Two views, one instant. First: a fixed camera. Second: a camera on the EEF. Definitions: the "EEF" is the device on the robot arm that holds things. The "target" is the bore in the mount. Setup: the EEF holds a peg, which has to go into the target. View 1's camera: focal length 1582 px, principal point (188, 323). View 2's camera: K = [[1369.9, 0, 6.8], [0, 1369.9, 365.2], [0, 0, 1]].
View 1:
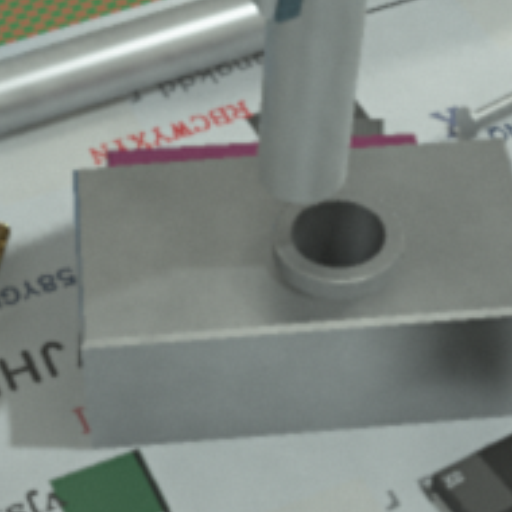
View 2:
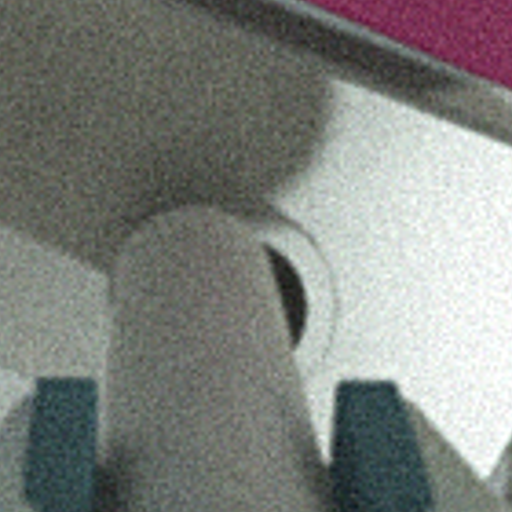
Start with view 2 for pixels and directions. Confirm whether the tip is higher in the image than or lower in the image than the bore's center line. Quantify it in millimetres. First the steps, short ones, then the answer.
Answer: Tip at (191, 277), bore at (229, 311)
Gap along the axis ≈ 13.4 mm
Pushed straight in, it lands at (189, 255)
Its miss has a component of 54.9 px toward the top of the picture
Scale that way ≈ 7.15 px/mm
Offset = 54.9 / 7.15 = 7.7 mm
=> higher, 7.7 mm
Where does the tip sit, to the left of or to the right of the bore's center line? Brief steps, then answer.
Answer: Tip at (191, 277), bore at (229, 311)
Gap along the axis ≈ 13.4 mm
Pushed straight in, it lands at (189, 255)
Its miss has a component of 42.3 px to the left
Scale that way ≈ 7.39 px/mm
Offset = 42.3 / 7.39 = 5.7 mm
=> left
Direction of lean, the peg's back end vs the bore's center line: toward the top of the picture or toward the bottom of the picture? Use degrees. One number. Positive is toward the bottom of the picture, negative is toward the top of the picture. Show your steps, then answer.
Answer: Tip at (191, 277)
50 mm back along its center line: (207, 439)
If it were straight, that would be at (207, 400)
The difference has a component of 39.4 px toward the bottom of the picture
At about 10.26 px/mm, that's 39.4 / 10.26 = 3.8 mm
Its back end leans asin(3.8 / 50) = 4° that way, so its tip points toward the top of the picture
=> 4
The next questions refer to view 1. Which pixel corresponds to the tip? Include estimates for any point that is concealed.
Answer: (300, 176)
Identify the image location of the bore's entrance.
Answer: (338, 233)
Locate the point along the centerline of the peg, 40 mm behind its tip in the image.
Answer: (313, 40)
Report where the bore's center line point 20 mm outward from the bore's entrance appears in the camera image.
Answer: (341, 167)
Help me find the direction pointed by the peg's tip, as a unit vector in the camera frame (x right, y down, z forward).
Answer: [-0.01, 0.61, 0.79]
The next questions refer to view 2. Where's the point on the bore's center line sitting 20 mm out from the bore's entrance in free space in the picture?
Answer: (237, 351)
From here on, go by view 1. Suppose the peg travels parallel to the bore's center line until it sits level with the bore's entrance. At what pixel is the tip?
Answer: (299, 220)
